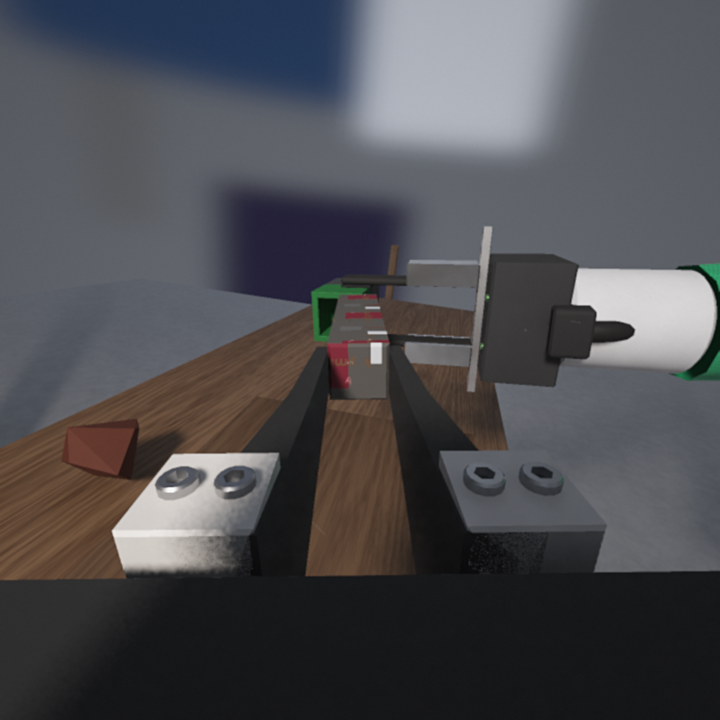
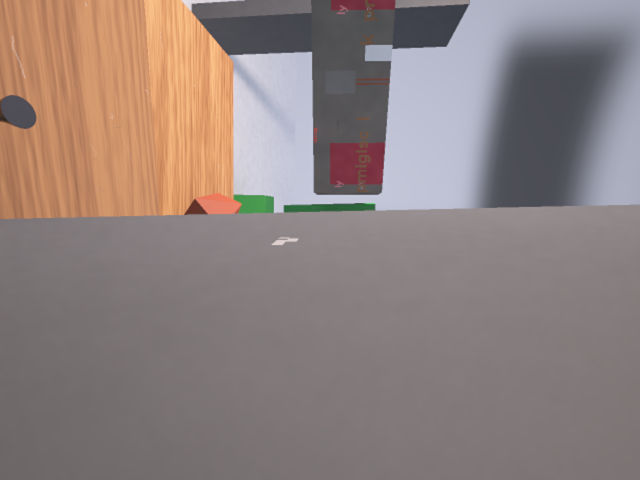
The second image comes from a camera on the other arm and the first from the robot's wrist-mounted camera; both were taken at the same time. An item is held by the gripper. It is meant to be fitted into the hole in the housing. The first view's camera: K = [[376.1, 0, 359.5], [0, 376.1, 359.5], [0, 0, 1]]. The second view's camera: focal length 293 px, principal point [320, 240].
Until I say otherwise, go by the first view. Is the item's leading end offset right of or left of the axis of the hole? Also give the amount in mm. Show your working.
Tip at [358, 312], hole at [337, 318]
Gap along the axis ≈ 5.8 mm
Pushed straight in, it lands at [359, 310]
Its miss has a component of 23.1 px right
Scale that way ≈ 1.35 px/mm
Offset = 23.1 / 1.35 = 17.1 mm
=> 17.1 mm right

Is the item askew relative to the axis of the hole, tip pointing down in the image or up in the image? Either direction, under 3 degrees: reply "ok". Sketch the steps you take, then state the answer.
Tip at [358, 312]
50 mm back along its center line: [358, 331]
If it were straight, that would be at [336, 333]
The difference has a component of 2.3 px up in the image
At about 1.68 px/mm, that's 2.3 / 1.68 = 1.4 mm
Its rear end leans asin(1.4 / 50) = 2° that way, so its tip points down in the image
=> ok

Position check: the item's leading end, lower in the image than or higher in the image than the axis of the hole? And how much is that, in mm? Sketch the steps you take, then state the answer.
Tip at [358, 312], hole at [337, 318]
Gap along the axis ≈ 5.8 mm
Pushed straight in, it lands at [359, 310]
Its miss has a component of 9.7 px up in the image
Scale that way ≈ 1.37 px/mm
Offset = 9.7 / 1.37 = 7.1 mm
=> 7.1 mm higher

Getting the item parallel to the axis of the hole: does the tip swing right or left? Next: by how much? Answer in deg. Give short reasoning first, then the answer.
Tip at [358, 312]
50 mm back along its center line: [358, 331]
If it were straight, that would be at [336, 333]
The difference has a component of 20.7 px right
At about 1.7 px/mm, that's 20.7 / 1.7 = 12.2 mm
Its rear end leans asin(12.2 / 50) = 14° that way, so its tip points left
=> 14 degrees right

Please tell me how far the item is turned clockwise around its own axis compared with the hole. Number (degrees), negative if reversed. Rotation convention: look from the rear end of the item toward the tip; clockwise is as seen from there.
0
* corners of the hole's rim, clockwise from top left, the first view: [317, 298], [355, 299], [356, 338], [319, 336]
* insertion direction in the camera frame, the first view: [0.24, -0.36, 0.90]
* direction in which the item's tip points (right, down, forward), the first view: [-0.01, -0.34, 0.94]
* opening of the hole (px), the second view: [329, 203]
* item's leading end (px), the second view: [345, 189]
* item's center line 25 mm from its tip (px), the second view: [347, 122]
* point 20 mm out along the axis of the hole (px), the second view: [328, 160]
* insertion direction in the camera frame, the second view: [0.02, 0.99, 0.12]
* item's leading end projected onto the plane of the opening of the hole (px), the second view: [346, 203]
